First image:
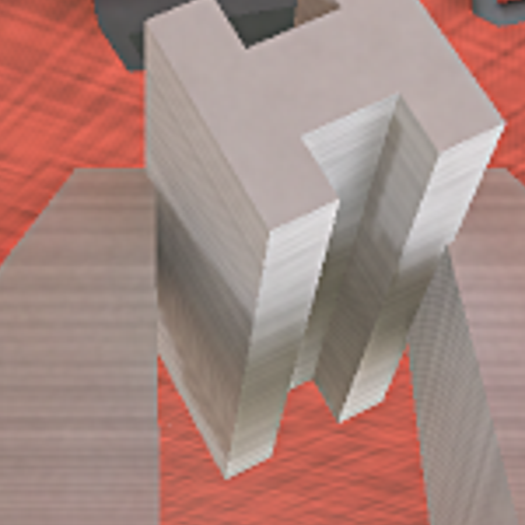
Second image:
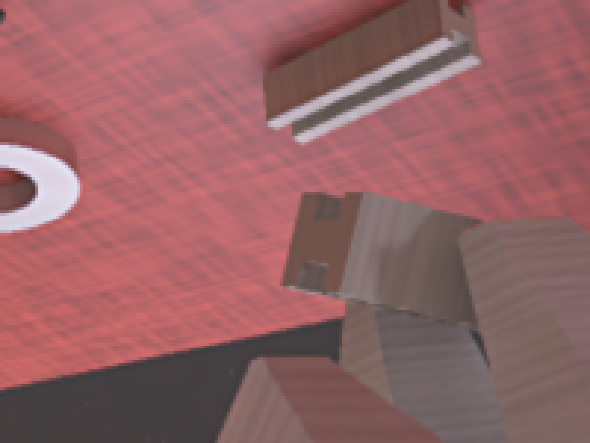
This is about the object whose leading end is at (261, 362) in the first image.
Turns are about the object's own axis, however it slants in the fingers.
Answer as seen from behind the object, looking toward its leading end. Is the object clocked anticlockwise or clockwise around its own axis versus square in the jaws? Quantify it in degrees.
26° anticlockwise
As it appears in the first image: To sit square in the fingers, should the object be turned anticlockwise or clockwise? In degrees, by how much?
26° clockwise
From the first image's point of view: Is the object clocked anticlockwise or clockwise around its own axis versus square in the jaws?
anticlockwise
